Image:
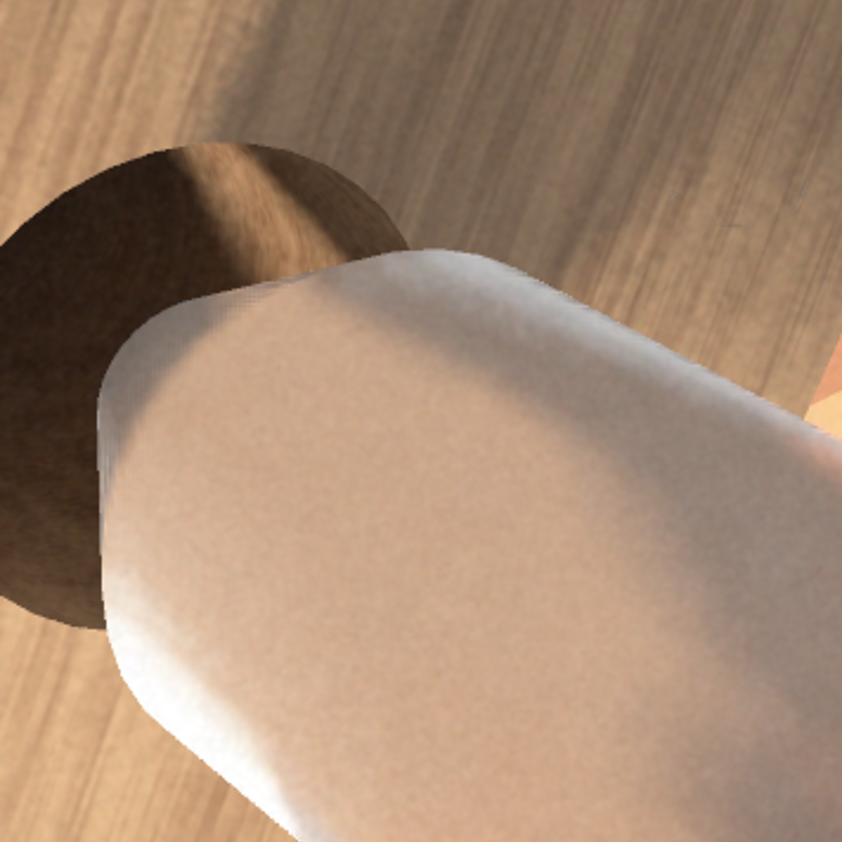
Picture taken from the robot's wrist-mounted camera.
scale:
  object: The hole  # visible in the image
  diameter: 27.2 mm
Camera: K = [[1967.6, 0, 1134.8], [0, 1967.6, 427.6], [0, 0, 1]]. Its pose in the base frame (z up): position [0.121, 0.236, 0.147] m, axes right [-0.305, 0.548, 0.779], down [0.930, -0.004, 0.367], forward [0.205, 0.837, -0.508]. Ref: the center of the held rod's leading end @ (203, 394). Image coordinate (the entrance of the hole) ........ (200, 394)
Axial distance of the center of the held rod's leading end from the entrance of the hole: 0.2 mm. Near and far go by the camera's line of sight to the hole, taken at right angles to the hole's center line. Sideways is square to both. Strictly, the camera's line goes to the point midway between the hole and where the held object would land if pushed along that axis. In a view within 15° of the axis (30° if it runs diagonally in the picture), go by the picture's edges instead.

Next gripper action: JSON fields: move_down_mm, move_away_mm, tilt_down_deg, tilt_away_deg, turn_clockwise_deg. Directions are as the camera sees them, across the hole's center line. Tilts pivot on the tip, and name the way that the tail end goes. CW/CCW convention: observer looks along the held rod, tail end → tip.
{"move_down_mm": 0.0, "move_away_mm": 0.0, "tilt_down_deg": 0, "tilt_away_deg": 0, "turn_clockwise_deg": 0}
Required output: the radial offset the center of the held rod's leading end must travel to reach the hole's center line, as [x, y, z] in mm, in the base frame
[0.0, 0.0, 0.0]
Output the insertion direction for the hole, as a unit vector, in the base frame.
[0.00, 0.00, -1.00]
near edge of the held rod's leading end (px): (124, 342)
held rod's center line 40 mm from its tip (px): (718, 738)
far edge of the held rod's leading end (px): (274, 442)
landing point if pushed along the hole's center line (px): (201, 393)
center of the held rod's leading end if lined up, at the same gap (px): (202, 395)
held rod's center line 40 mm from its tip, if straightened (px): (718, 738)
